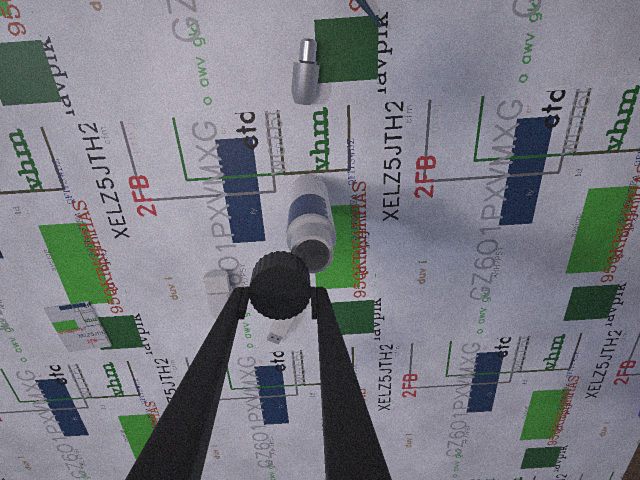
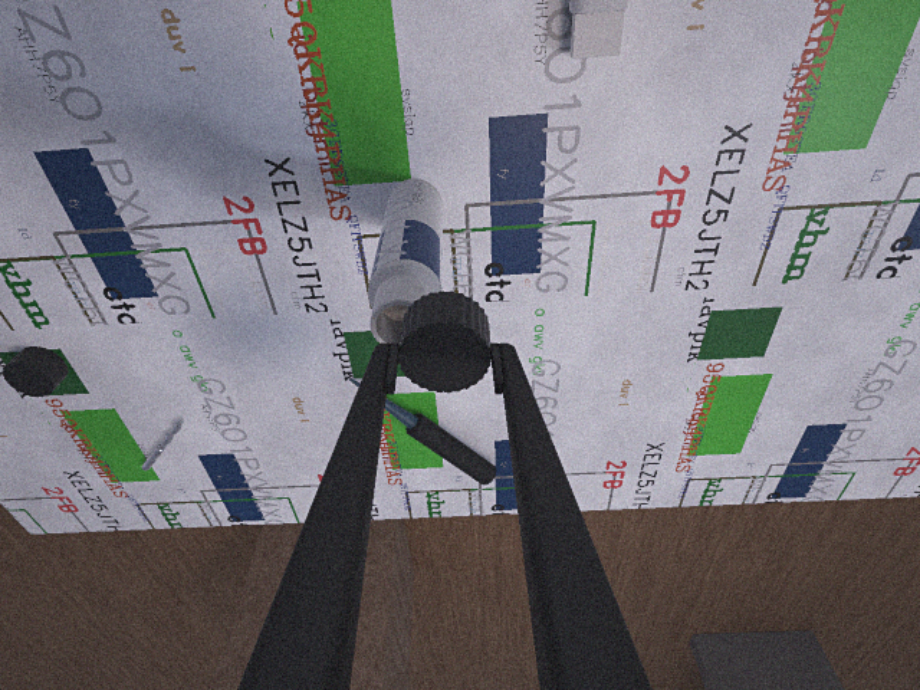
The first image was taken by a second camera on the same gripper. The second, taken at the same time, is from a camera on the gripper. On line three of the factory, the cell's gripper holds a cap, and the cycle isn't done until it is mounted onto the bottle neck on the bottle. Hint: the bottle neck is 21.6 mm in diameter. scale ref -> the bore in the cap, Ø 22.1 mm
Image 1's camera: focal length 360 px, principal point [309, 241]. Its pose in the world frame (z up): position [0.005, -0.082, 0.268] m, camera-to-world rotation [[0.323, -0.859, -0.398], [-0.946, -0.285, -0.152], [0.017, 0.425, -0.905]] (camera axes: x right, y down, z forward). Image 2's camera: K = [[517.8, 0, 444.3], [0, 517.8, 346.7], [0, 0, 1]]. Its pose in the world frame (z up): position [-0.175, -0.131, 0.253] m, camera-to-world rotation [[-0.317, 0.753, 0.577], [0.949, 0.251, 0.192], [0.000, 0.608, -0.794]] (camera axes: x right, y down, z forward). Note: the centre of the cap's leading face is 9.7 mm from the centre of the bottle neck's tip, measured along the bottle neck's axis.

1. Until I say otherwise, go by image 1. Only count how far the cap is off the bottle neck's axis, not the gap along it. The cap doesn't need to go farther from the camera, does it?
No, it doesn't.

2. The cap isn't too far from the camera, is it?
Yes, it is.

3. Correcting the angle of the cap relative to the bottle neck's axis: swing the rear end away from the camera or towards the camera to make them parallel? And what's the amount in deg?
2° away

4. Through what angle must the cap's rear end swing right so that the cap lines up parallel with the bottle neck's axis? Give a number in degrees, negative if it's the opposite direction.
-1

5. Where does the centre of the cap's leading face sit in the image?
[281, 276]

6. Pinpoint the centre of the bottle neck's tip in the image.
[312, 255]

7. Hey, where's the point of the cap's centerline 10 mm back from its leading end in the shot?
[280, 287]

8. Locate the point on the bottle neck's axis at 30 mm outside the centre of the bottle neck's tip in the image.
[313, 287]

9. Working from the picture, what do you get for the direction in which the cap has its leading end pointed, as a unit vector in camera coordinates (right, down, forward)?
[-0.04, -0.39, 0.92]

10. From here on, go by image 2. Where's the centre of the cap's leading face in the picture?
[445, 327]

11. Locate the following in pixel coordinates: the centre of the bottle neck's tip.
[401, 326]

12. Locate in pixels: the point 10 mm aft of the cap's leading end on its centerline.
[445, 347]

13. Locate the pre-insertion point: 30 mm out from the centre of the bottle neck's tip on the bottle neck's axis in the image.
[394, 384]

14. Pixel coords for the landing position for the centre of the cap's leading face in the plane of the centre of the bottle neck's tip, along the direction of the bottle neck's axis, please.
[445, 310]

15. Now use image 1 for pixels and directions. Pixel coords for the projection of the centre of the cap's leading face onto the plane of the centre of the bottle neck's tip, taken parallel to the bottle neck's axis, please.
[282, 267]
